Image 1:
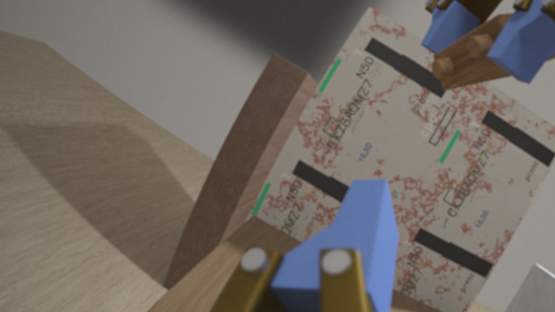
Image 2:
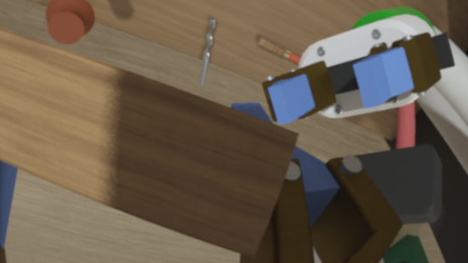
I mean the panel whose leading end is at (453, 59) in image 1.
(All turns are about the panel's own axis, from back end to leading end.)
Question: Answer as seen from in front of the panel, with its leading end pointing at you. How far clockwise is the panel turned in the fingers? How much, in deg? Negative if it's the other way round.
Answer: -23
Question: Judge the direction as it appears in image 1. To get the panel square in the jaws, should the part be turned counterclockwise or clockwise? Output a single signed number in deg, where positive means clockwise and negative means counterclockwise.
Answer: 23
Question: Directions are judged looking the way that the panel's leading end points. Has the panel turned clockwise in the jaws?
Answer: Yes
